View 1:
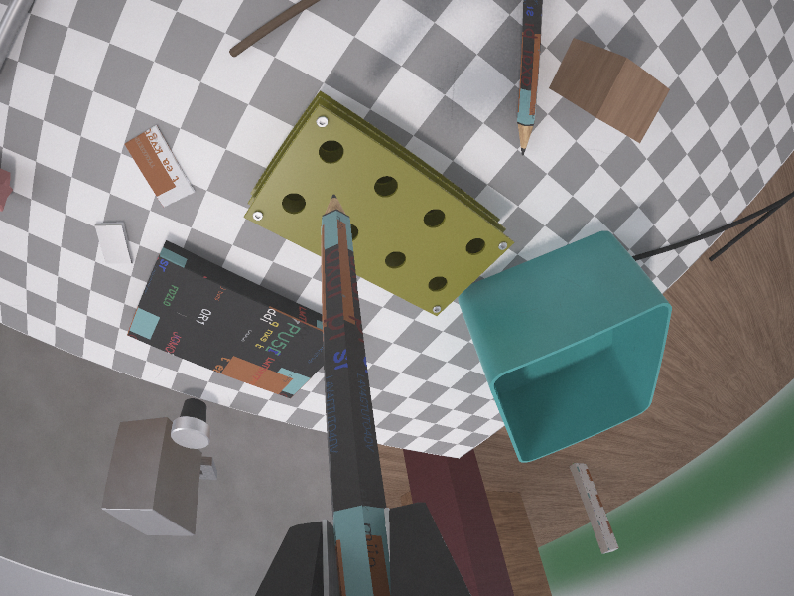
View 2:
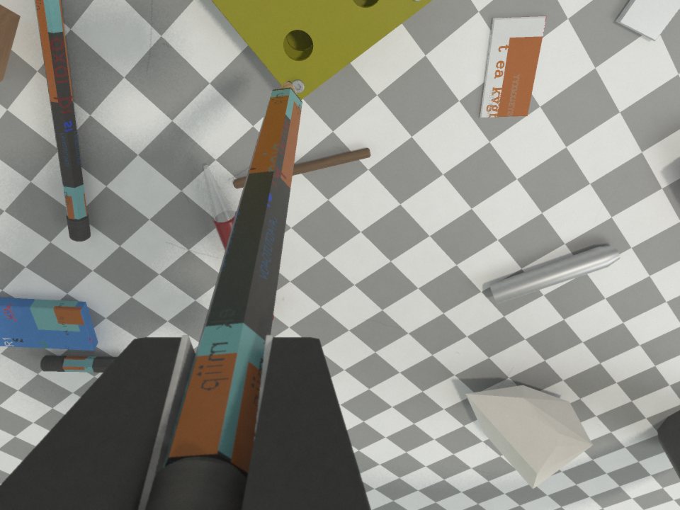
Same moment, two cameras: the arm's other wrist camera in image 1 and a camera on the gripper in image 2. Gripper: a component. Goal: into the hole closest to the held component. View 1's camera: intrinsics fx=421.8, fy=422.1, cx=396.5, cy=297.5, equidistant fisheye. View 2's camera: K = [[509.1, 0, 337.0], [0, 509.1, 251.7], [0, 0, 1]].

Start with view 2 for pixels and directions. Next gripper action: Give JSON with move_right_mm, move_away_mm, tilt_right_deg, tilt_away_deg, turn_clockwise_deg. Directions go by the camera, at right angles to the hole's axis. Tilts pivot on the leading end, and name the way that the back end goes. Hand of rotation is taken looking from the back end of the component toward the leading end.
{"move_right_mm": 0.2, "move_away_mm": -0.1, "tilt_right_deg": 0, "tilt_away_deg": 0, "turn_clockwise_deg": 0}
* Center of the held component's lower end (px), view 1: (334, 195)
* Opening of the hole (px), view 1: (331, 152)
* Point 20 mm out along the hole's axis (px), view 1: (332, 170)
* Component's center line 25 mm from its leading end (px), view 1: (335, 232)
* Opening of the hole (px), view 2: (298, 45)
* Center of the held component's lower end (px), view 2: (289, 82)
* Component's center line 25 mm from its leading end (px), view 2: (282, 111)
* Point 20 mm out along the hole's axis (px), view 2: (294, 61)
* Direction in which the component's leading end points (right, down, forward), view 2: [-0.01, -0.60, 0.80]
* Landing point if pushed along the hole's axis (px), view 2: (297, 45)
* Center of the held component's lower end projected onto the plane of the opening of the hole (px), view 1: (331, 151)
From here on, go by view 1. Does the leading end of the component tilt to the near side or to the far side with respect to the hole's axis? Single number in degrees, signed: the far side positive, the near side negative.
0
